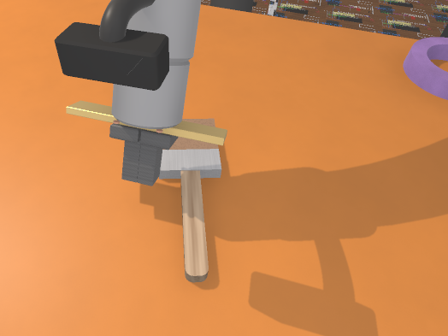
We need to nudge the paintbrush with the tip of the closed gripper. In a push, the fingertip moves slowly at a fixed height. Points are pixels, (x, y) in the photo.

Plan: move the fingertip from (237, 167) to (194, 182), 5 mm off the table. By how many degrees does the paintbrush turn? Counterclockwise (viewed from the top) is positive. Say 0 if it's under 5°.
-17
